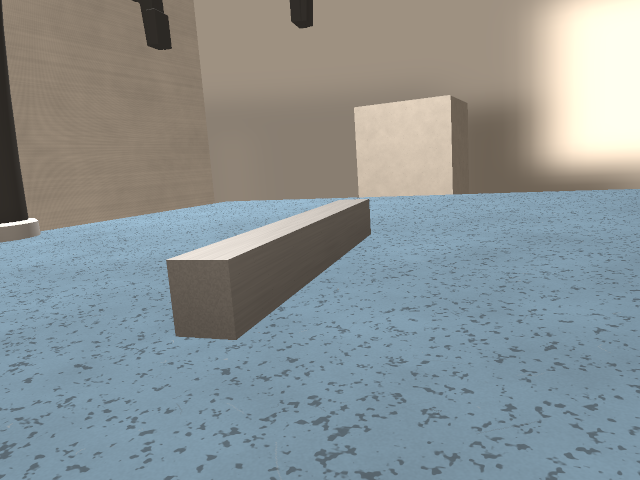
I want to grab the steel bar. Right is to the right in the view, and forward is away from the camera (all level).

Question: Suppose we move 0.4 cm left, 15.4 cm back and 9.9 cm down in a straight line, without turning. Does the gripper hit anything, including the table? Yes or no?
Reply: No
